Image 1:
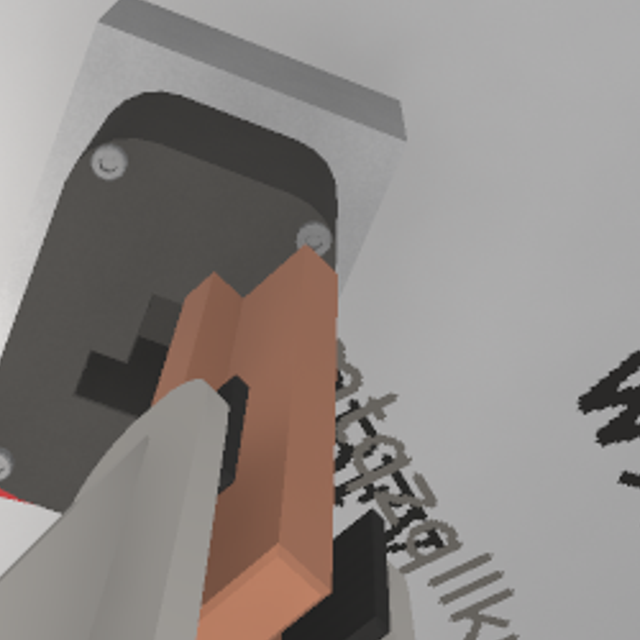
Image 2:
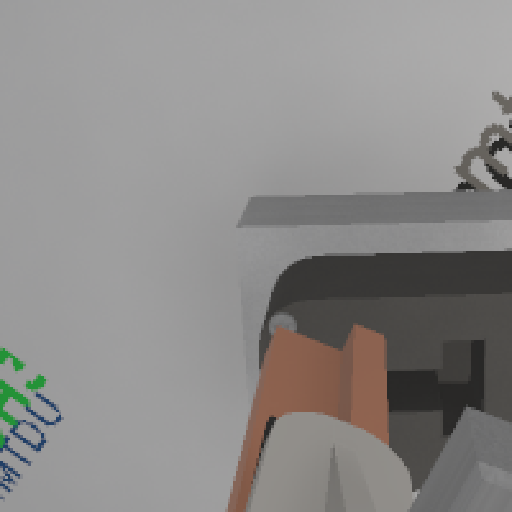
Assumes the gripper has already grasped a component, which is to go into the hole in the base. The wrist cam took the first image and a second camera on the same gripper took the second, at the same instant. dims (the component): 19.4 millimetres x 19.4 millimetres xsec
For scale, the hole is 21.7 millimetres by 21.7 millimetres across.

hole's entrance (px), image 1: (158,362)
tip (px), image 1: (276,298)
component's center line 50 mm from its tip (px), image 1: (249,487)
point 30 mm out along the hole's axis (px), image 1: (126,465)
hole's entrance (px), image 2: (431,391)
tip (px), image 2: (318,358)
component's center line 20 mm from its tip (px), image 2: (312,405)
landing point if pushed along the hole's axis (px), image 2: (320,338)
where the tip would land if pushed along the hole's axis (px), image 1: (279,271)

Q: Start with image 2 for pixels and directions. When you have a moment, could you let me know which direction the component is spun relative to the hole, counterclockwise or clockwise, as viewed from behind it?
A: Clockwise

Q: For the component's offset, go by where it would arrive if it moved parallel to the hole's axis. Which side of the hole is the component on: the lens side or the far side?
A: the lens side

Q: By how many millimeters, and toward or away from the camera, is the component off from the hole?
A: 12.5 mm toward the camera.

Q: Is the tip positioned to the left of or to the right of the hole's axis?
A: left

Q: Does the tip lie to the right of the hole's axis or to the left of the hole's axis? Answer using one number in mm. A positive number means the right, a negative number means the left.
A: -22.5

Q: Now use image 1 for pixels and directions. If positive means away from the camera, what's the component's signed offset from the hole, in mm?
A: -20.2 mm
